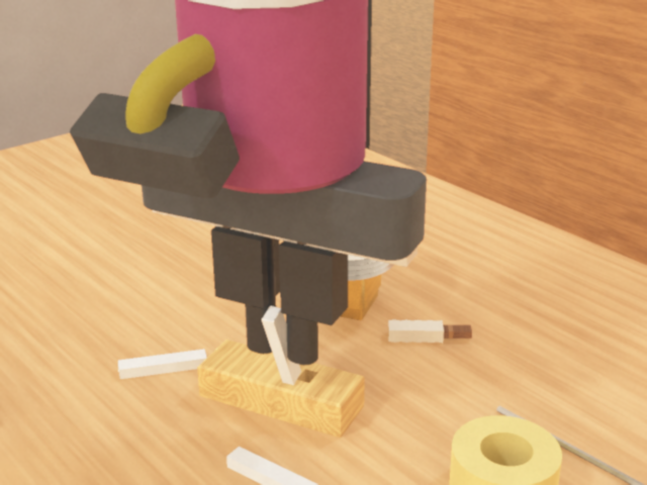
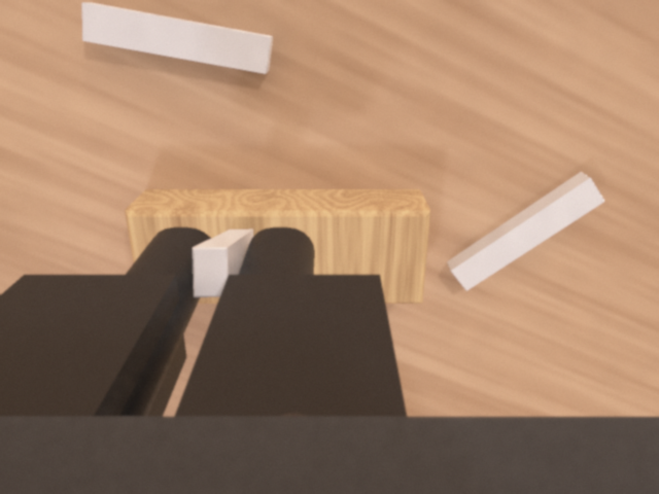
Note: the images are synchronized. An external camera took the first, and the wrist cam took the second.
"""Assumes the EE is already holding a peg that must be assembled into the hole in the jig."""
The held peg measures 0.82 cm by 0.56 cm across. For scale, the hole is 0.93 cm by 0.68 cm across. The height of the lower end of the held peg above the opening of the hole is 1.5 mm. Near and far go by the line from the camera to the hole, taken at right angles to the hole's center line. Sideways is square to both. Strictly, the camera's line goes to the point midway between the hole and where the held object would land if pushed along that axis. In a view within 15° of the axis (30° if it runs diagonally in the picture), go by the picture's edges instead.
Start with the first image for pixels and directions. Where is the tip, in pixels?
(292, 377)

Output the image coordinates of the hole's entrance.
(307, 375)

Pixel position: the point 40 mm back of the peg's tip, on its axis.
(273, 318)

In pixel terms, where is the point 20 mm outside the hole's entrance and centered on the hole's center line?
(306, 339)

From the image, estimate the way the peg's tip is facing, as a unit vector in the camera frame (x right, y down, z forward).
[0.18, 0.72, 0.67]

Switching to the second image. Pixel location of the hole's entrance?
(225, 264)

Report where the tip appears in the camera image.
(242, 245)

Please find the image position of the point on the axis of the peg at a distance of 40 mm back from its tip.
(213, 270)

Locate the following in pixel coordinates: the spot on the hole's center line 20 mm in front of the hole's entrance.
(208, 305)

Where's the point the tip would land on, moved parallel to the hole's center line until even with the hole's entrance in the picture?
(242, 243)

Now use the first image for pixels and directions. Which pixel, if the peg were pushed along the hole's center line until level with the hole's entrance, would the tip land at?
(292, 379)

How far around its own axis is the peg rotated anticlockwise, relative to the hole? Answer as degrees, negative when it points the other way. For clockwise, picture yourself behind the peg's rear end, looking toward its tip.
0

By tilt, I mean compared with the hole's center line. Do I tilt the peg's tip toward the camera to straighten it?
Yes.

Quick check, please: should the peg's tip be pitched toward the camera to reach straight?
Yes

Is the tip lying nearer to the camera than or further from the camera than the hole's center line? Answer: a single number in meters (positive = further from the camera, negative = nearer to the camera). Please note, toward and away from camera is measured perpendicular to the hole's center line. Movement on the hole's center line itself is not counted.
-0.0029

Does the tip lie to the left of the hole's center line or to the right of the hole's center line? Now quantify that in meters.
left, 0.0070 m

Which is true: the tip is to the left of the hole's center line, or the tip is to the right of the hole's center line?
left

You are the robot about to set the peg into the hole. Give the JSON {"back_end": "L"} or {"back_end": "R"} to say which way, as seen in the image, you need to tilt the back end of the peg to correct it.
{"back_end": "R"}

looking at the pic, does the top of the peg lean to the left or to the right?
left

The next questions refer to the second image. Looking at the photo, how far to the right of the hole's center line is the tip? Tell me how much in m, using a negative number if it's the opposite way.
0.0022

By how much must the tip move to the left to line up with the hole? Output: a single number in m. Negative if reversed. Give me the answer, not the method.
0.0022
